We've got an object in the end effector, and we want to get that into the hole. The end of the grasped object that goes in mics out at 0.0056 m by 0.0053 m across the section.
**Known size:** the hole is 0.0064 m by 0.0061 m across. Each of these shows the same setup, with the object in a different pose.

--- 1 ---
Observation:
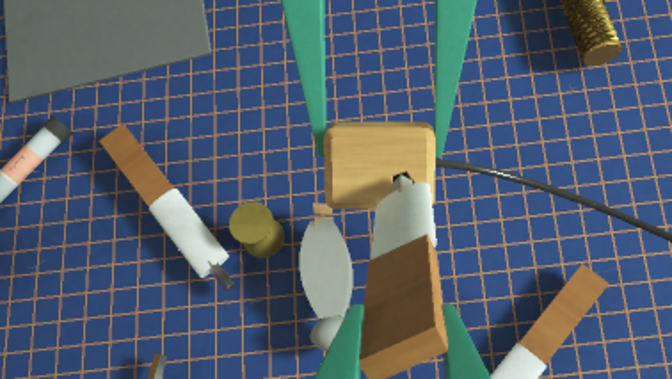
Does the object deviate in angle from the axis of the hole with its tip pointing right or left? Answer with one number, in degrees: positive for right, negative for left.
0
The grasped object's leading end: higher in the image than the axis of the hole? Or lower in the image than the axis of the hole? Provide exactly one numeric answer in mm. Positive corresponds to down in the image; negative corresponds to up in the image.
-0.2
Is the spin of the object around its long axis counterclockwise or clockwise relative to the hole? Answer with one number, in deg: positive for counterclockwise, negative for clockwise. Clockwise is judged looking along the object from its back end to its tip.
26
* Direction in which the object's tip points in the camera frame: [-0.03, -0.30, 0.95]

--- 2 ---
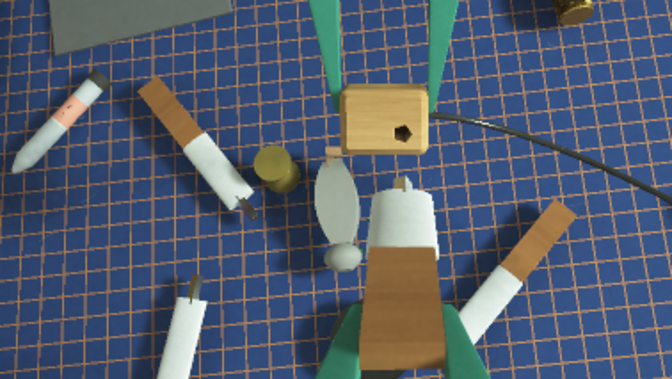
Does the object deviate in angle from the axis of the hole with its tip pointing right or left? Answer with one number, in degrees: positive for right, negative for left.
0
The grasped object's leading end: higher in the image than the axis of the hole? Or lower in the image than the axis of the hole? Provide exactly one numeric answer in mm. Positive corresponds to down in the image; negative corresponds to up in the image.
0.0
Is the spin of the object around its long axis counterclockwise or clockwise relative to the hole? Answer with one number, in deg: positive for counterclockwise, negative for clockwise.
0
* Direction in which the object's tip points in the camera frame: [-0.03, -0.30, 0.95]

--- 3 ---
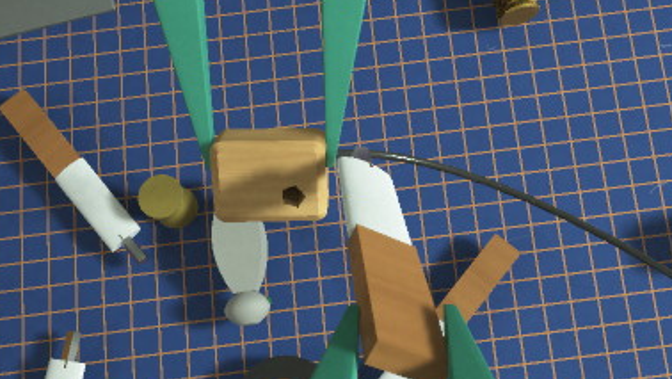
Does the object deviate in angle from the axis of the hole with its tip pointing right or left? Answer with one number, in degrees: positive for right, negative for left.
-4
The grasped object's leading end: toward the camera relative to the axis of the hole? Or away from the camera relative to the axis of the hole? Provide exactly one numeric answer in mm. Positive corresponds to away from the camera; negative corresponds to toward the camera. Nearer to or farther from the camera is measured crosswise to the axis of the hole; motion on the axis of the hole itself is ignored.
-14.3
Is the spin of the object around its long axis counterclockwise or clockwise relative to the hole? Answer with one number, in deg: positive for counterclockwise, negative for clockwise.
-26
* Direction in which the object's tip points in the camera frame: [-0.15, -0.40, 0.91]

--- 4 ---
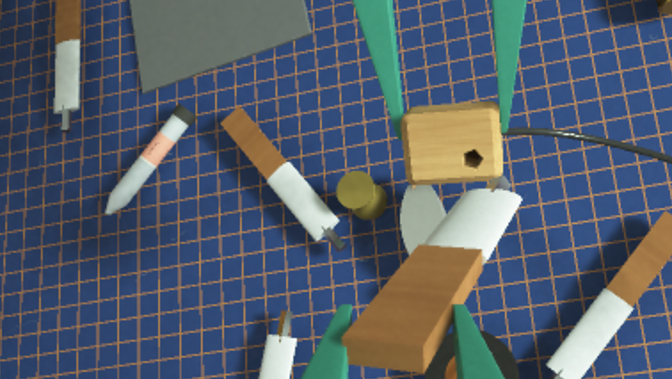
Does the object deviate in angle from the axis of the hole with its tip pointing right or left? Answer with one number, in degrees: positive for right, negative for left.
10
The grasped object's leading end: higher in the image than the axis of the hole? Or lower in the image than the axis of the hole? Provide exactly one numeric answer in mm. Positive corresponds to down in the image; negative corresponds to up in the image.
-2.0
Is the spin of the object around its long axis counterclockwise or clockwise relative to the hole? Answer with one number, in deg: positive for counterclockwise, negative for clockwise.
-4
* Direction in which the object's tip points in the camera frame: [0.28, -0.30, 0.91]

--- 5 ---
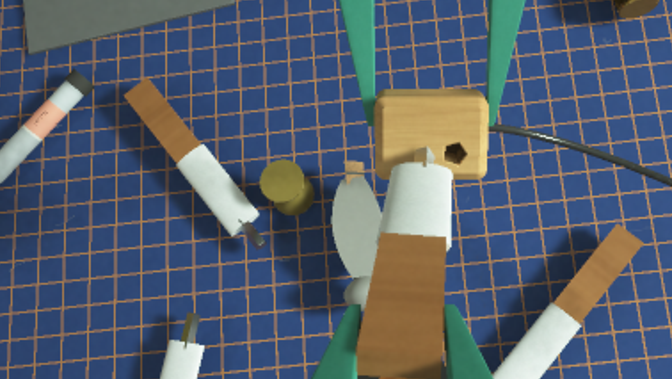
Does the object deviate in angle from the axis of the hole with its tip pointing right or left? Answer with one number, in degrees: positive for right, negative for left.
4
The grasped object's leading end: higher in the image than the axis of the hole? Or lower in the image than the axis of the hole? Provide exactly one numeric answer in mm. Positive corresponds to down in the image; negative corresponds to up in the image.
0.2
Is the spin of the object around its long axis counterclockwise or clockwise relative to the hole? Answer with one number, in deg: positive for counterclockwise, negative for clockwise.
-3
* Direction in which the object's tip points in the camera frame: [0.04, -0.39, 0.92]
